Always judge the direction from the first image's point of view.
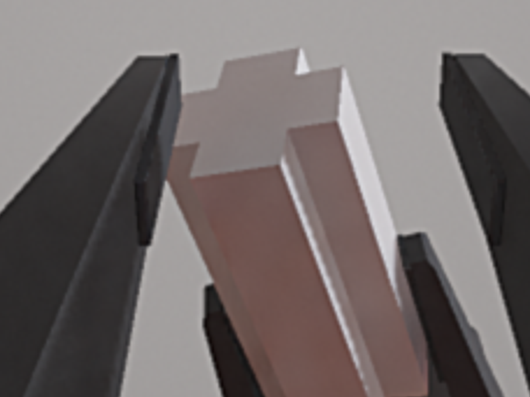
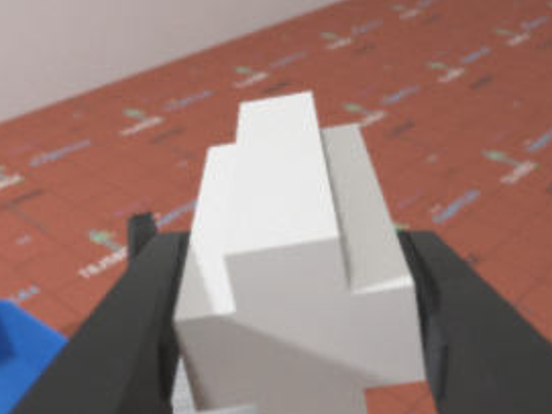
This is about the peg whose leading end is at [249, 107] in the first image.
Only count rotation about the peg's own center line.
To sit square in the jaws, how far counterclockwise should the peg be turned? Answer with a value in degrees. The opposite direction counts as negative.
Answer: 9.7
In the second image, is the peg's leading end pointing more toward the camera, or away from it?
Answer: Away
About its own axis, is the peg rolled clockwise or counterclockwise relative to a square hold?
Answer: Clockwise
